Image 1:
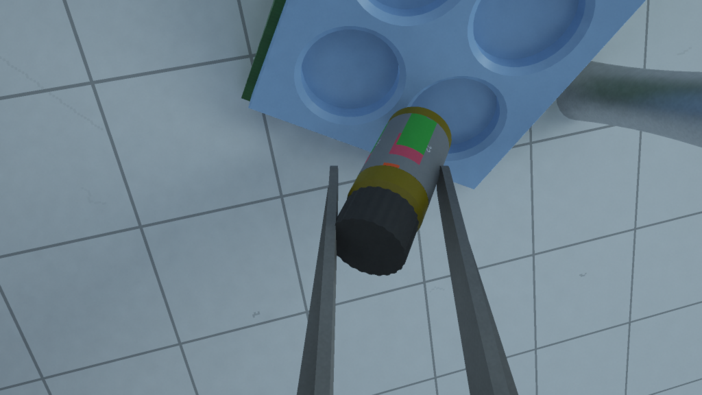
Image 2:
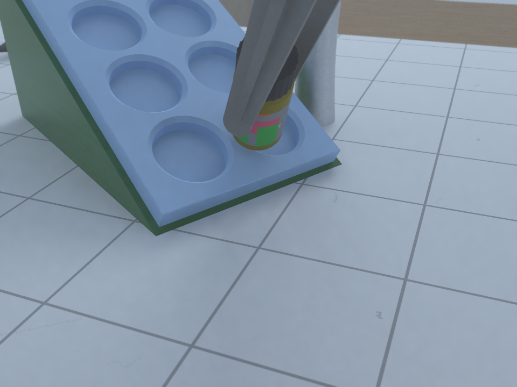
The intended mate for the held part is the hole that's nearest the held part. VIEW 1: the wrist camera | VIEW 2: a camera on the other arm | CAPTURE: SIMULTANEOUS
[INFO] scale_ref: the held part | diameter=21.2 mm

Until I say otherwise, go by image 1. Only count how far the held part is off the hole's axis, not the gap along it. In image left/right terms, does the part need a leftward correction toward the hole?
No
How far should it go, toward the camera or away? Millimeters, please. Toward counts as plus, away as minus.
-4 mm
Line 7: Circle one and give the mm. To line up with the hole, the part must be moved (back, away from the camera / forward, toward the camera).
Back, away from the camera, 4 mm
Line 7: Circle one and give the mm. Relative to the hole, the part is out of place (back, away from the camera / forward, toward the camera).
Forward, toward the camera, 4 mm
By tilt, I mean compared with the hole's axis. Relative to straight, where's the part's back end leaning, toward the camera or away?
It's leaning toward the camera.
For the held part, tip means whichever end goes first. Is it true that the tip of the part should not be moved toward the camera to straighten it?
No
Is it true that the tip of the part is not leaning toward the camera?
Yes
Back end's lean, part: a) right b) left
b
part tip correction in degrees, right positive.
-19
